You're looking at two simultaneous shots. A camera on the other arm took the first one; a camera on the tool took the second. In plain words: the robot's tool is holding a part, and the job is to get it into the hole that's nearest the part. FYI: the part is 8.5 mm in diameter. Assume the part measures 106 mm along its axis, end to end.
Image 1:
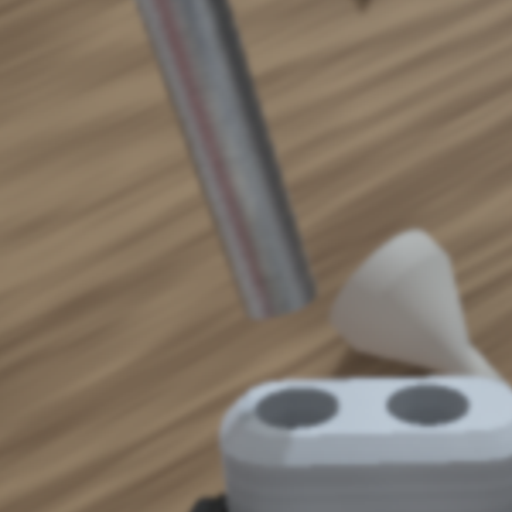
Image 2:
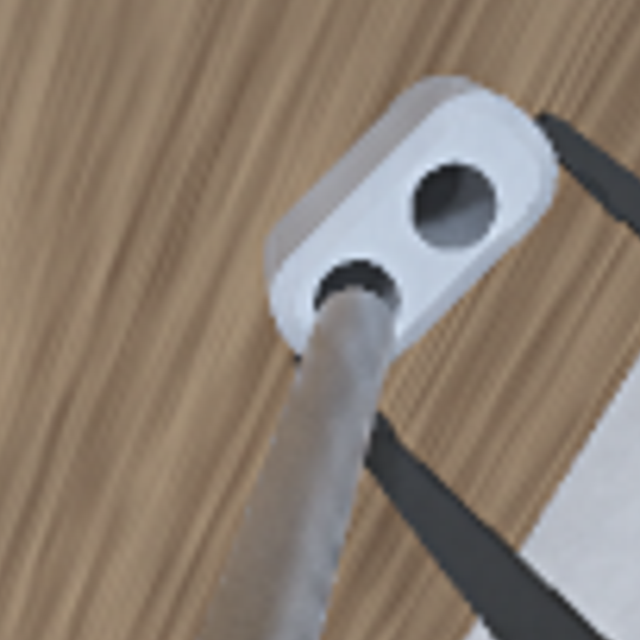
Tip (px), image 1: (281, 301)
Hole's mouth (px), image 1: (297, 407)
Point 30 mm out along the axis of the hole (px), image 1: (278, 142)
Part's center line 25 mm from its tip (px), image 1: (204, 66)
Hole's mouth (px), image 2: (357, 303)
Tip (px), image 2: (354, 327)
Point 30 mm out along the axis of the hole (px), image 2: (386, 365)
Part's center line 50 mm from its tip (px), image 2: (289, 540)
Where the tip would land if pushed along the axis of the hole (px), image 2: (344, 303)
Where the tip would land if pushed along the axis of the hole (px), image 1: (289, 403)
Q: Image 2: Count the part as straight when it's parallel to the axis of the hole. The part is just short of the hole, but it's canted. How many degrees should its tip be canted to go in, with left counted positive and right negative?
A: +11.0°
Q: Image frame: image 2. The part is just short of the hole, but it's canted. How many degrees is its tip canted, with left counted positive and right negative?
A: -11.0°
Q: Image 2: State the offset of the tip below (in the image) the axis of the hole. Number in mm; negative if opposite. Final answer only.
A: 0.0
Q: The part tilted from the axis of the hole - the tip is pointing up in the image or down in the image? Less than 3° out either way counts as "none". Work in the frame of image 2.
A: Up
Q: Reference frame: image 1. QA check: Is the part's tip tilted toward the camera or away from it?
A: The tip is tilted 3.7° toward the camera.
